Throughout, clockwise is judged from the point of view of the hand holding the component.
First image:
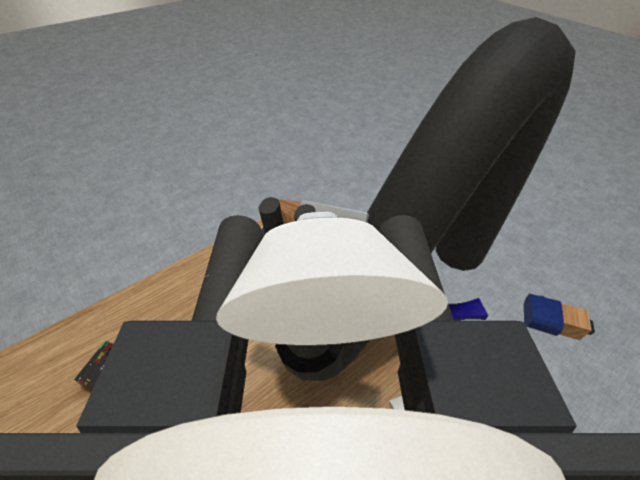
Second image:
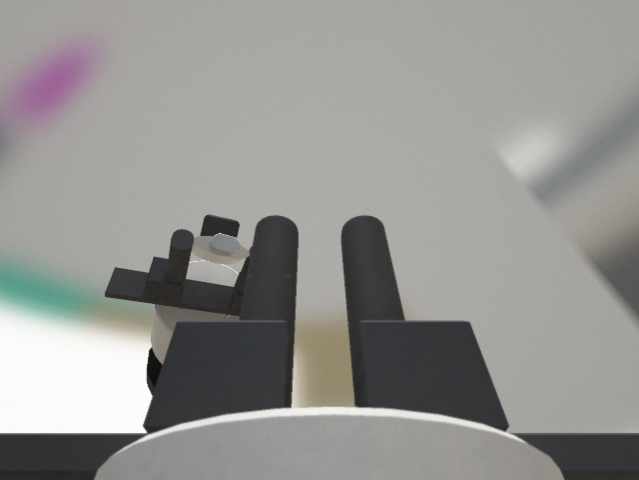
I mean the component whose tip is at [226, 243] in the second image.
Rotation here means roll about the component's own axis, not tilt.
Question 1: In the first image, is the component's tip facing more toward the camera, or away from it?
away

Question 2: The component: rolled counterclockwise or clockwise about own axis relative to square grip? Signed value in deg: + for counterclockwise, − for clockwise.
+4

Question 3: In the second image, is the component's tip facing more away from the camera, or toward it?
toward

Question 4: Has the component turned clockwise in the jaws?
no
